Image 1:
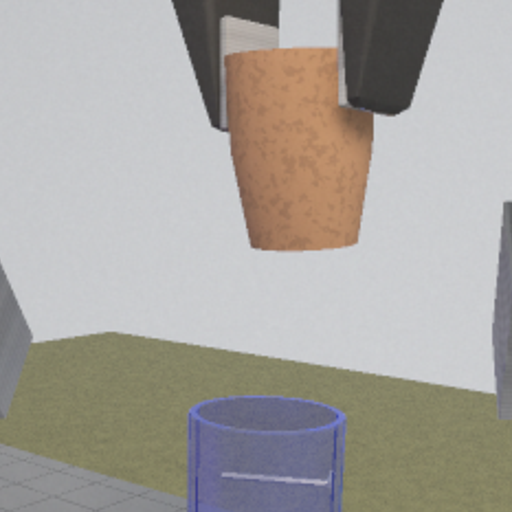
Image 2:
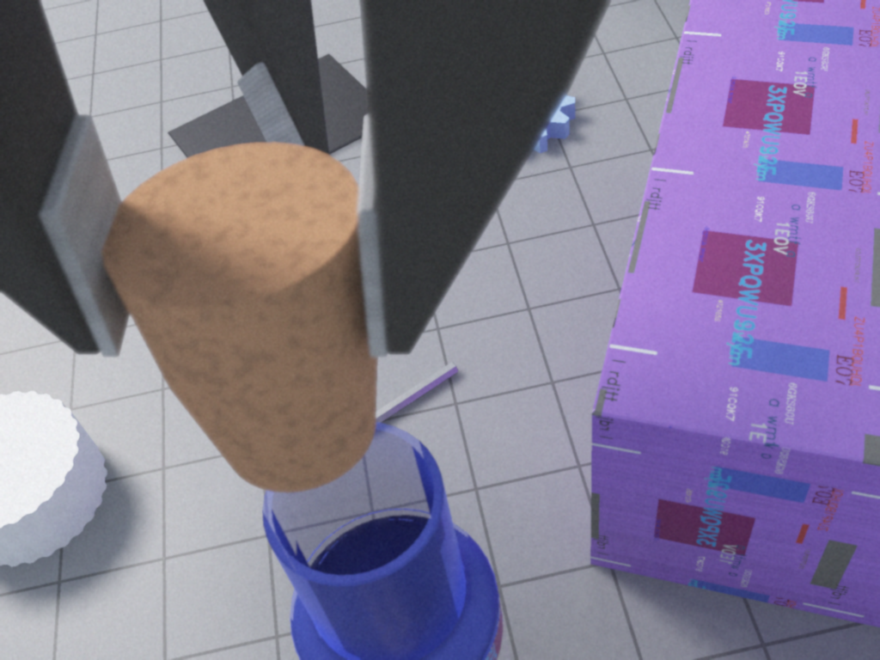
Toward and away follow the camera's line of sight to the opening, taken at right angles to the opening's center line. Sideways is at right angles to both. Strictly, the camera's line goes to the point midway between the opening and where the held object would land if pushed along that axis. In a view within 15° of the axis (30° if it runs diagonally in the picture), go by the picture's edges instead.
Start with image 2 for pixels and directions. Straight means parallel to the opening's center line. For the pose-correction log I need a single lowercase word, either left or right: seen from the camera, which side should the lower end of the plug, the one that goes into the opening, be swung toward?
right

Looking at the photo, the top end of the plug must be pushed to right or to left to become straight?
left

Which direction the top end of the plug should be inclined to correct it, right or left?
It should be inclined to the left.

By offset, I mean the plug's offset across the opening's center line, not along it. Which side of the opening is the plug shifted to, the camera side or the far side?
The camera side, 7.5 mm.

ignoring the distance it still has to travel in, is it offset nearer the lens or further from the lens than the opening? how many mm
nearer the lens, 7.5 mm

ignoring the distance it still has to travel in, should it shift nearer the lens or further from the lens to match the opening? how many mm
further from the lens, 7.5 mm

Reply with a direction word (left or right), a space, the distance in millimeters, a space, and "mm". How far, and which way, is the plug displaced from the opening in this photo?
left 3.9 mm

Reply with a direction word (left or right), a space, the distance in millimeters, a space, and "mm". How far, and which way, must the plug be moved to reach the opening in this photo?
right 3.9 mm

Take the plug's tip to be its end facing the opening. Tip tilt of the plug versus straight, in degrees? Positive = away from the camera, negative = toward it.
-6°
